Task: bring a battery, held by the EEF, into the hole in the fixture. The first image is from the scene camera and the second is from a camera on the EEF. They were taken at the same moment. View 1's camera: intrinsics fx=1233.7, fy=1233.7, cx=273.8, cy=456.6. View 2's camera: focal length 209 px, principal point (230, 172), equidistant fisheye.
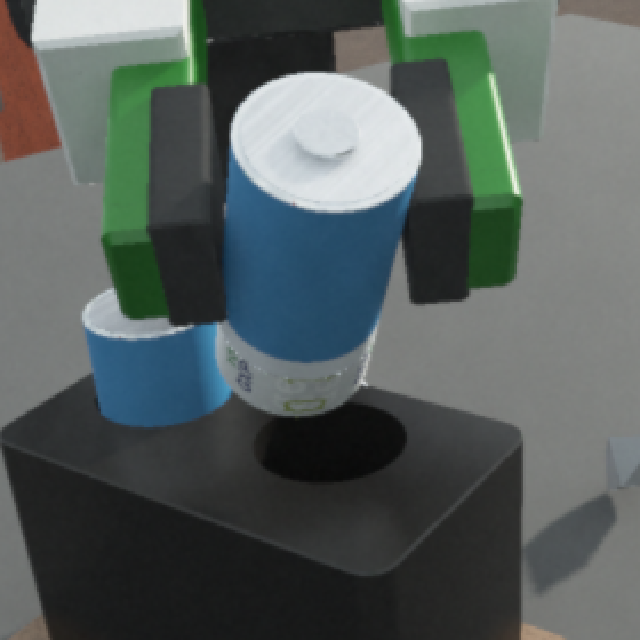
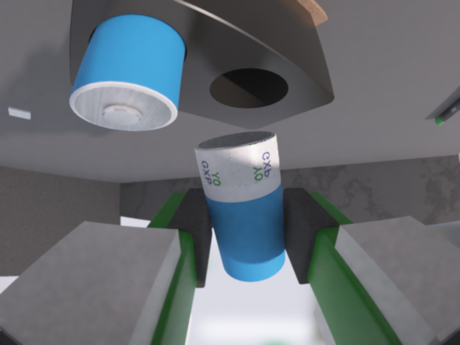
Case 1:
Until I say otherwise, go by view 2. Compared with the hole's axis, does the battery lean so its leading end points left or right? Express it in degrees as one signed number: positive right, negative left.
-8
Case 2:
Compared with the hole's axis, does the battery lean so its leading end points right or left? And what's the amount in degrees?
left, 8 degrees
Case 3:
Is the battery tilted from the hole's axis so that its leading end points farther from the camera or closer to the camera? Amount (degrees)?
closer, 28 degrees
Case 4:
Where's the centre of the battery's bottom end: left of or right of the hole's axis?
left
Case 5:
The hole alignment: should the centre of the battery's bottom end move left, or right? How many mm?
right, 5.1 mm
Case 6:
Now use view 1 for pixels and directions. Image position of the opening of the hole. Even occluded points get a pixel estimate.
(329, 440)
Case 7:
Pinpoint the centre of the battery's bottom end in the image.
(291, 353)
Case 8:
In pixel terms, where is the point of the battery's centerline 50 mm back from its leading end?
(326, 137)
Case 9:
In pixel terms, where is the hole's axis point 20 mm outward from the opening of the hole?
(320, 339)
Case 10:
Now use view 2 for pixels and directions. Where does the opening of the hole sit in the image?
(249, 91)
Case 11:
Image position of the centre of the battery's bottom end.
(234, 138)
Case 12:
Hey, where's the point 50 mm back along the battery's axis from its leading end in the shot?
(254, 259)
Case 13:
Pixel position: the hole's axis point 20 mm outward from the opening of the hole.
(250, 146)
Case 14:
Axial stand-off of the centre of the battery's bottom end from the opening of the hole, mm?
17.7 mm
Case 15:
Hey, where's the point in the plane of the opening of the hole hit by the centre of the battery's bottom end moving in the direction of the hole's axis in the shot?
(234, 90)
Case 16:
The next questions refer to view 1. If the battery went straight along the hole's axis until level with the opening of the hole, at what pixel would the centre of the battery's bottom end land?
(300, 441)
